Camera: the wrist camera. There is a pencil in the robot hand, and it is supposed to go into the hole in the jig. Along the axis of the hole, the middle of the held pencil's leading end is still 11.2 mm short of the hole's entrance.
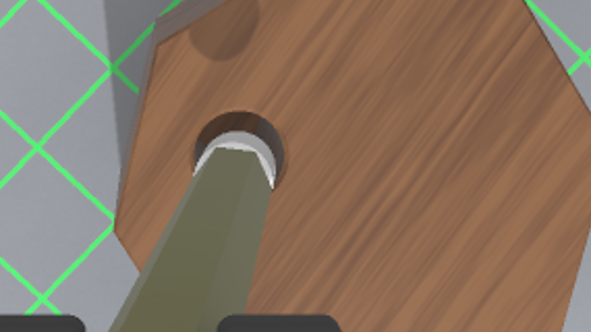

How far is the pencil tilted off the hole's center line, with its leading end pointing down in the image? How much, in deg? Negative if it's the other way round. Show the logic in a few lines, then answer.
Leading end at (238, 167)
50 mm back along its center line: (202, 260)
If it were straight, that would be at (273, 266)
The difference has a component of 4.8 px up in the image
At about 9.82 px/mm, that's 4.8 / 9.82 = 0.5 mm
Its back end leans asin(0.5 / 50) = 1° that way, so its leading end points down in the image
=> 1
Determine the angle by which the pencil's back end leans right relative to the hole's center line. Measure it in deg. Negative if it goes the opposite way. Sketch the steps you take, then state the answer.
Leading end at (238, 167)
50 mm back along its center line: (202, 260)
If it were straight, that would be at (273, 266)
The difference has a component of 70.5 px left
At about 10.07 px/mm, that's 70.5 / 10.07 = 7.0 mm
Its back end leans asin(7.0 / 50) = 8° that way, so its leading end points right
=> -8
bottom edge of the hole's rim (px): (239, 200)
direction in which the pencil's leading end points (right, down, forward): [0.14, -0.11, 0.98]
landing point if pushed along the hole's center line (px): (233, 152)
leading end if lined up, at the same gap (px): (245, 171)
